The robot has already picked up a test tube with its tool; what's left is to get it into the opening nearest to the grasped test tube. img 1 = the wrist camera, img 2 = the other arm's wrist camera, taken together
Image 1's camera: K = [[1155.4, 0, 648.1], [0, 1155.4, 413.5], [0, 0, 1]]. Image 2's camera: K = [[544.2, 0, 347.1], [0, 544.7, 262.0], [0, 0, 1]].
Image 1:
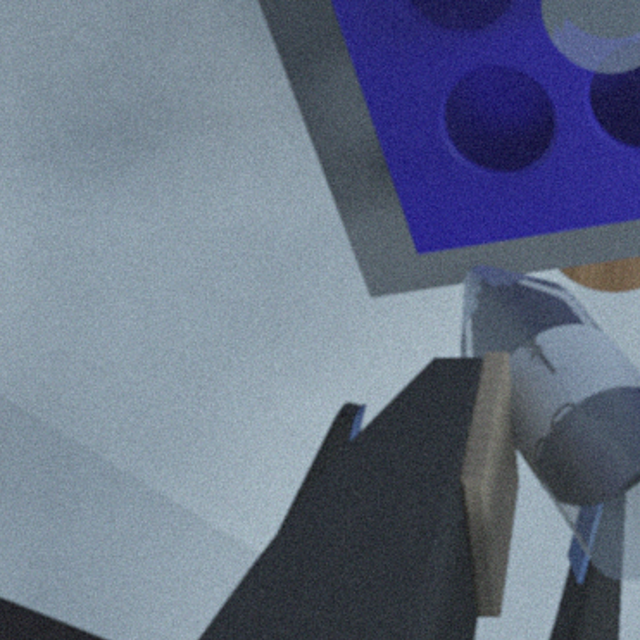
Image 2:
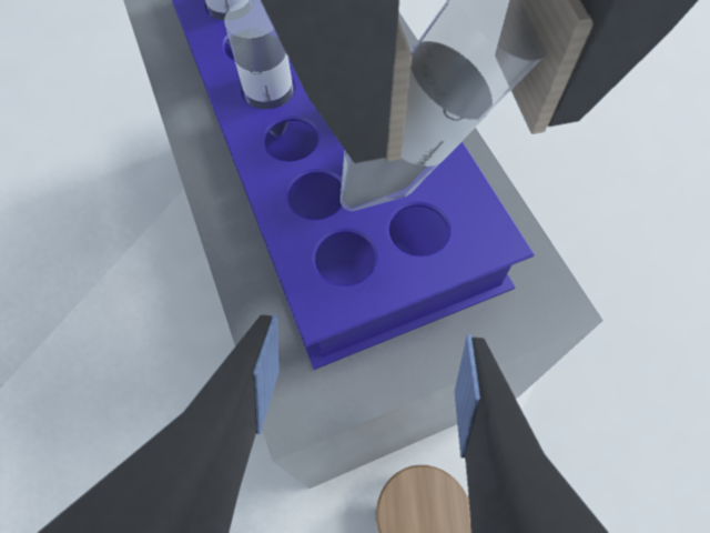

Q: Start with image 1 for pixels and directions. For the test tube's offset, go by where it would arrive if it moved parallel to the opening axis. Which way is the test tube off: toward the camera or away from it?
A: Away from the camera, 4.9 mm.

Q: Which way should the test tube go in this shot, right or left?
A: It should go left.

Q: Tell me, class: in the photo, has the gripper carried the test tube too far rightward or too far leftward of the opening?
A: It has carried it too far rightward.
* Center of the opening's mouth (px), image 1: (498, 123)
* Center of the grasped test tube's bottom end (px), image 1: (479, 278)
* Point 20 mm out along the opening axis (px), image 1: (480, 187)
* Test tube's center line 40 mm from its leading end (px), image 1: (631, 481)
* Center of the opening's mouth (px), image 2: (344, 256)
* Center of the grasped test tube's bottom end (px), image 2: (348, 203)
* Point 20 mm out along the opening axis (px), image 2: (341, 215)
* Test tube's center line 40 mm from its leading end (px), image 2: (475, 51)
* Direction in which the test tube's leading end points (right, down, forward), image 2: [-0.44, 0.45, 0.78]
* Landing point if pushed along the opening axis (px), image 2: (353, 274)
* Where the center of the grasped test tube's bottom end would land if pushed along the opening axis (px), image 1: (508, 160)

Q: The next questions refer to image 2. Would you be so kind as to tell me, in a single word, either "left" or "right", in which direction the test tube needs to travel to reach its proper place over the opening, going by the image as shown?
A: left

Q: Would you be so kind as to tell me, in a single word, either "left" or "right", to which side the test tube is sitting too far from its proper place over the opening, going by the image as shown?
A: right

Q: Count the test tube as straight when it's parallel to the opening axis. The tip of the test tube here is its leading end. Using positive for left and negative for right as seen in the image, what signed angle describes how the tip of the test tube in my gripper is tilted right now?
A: 28°
